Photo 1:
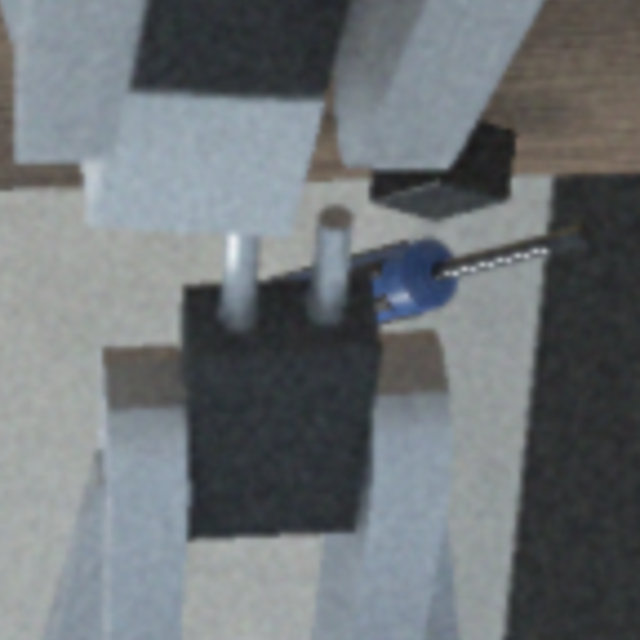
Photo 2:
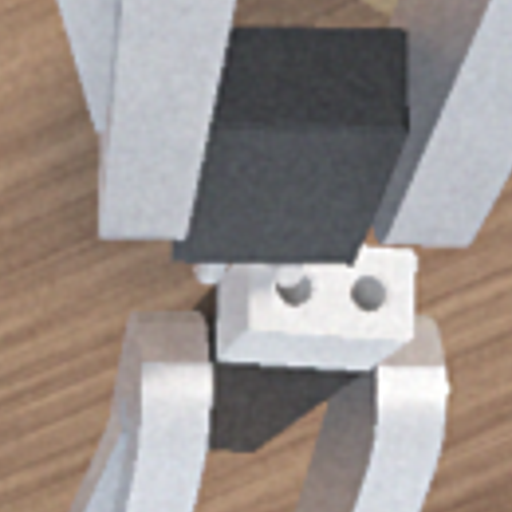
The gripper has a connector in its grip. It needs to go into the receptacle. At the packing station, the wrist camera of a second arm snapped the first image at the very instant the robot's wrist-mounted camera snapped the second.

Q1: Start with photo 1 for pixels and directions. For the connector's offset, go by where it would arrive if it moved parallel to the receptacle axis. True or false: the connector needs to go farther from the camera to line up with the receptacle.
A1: False
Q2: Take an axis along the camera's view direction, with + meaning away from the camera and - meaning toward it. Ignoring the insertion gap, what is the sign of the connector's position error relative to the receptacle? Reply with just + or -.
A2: +
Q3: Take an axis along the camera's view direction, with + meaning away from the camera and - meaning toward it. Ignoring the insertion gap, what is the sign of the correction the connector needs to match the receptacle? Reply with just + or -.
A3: -
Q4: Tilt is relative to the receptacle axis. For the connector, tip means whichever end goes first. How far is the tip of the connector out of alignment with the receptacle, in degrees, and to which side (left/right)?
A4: 6 degrees, left
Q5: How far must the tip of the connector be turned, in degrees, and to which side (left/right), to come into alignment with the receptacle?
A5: 6 degrees, right
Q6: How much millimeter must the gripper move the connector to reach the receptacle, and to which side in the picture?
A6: 6 mm to the left
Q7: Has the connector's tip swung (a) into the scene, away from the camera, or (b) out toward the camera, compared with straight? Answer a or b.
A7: b
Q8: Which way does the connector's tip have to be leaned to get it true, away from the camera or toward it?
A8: Away
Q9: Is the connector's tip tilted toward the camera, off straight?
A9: Yes.
